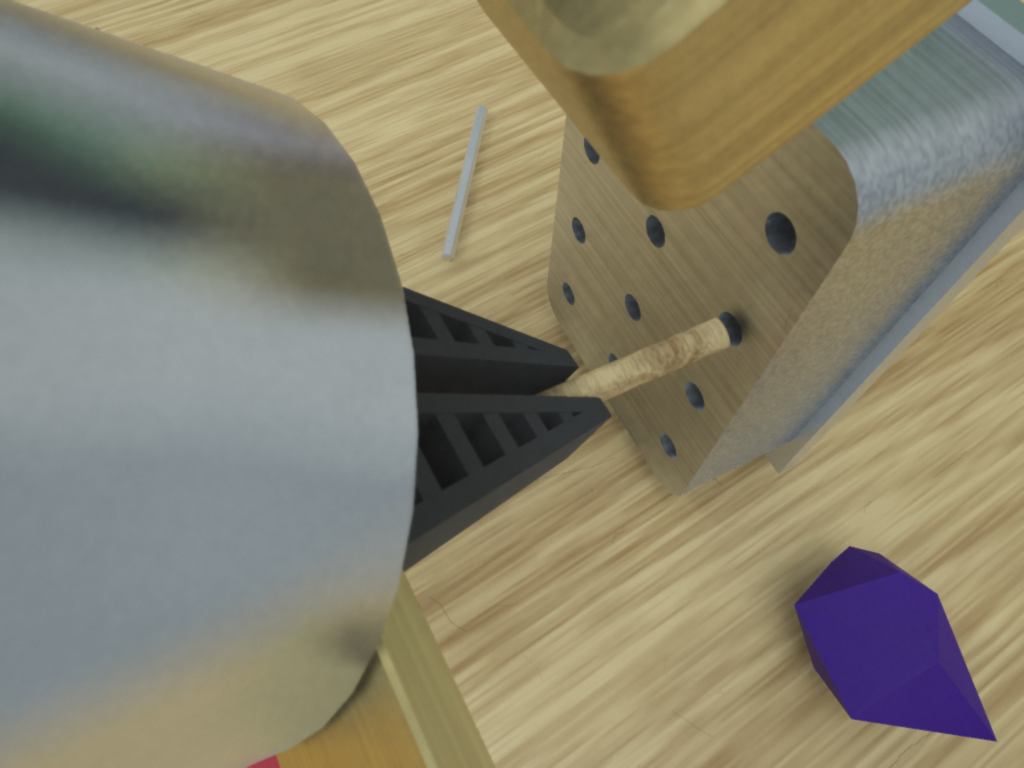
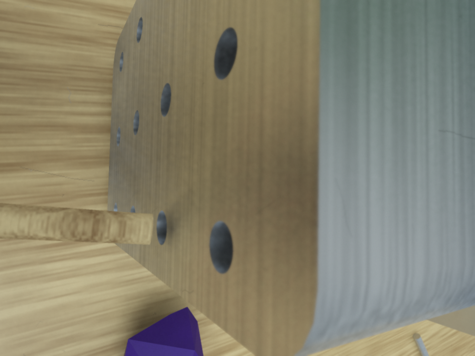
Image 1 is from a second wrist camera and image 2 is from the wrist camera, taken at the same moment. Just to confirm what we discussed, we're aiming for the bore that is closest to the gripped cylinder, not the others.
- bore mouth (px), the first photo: (730, 329)
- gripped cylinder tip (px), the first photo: (721, 332)
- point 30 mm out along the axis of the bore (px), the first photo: (580, 393)
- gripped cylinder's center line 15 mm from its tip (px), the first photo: (643, 366)
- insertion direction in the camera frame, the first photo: [0.90, -0.37, 0.24]
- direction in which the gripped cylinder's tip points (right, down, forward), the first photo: [0.92, -0.39, 0.06]
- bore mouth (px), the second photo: (161, 227)
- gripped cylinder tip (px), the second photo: (150, 229)
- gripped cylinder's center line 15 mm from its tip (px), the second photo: (60, 224)
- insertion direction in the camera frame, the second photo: [0.87, 0.04, 0.50]
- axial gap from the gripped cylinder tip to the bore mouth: 2.1 mm
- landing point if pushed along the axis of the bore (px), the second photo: (162, 228)
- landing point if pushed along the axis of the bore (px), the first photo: (731, 328)
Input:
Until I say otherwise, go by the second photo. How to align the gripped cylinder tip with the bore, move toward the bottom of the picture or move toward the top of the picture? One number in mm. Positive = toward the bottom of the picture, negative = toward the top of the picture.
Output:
-0.2
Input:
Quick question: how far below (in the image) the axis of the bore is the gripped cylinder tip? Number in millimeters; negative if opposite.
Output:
+0.2
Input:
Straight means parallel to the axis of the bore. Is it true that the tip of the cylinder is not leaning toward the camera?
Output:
No
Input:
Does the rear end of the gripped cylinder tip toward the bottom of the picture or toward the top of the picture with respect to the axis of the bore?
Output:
up
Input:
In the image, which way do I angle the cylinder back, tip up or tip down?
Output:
Tip up
